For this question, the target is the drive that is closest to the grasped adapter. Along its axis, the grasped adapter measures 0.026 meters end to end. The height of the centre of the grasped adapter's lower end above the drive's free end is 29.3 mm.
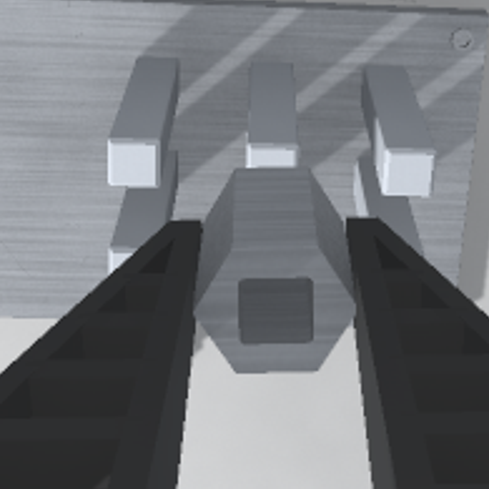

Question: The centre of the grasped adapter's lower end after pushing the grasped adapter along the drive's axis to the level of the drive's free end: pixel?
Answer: (271,147)
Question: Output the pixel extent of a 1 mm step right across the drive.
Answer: 5.5
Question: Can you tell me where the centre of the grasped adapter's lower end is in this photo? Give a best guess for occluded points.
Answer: (272,222)
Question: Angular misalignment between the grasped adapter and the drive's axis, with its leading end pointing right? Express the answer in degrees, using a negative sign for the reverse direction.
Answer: -1
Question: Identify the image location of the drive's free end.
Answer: (272,169)
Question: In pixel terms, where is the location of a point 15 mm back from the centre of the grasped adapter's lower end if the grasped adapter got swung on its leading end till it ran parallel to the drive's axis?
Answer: (273,271)
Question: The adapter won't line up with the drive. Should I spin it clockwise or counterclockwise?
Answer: Spin it 3° clockwise.
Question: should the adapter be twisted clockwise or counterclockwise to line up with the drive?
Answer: clockwise
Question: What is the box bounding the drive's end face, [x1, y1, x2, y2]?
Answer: [249, 148, 295, 190]
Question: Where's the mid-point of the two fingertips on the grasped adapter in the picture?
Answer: (274,238)
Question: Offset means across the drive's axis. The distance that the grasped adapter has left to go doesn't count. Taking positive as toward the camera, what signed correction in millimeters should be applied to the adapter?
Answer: -4 mm
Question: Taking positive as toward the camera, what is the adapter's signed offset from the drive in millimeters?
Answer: +4 mm
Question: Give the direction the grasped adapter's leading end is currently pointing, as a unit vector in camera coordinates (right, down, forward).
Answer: [-0.03, -0.35, 0.94]
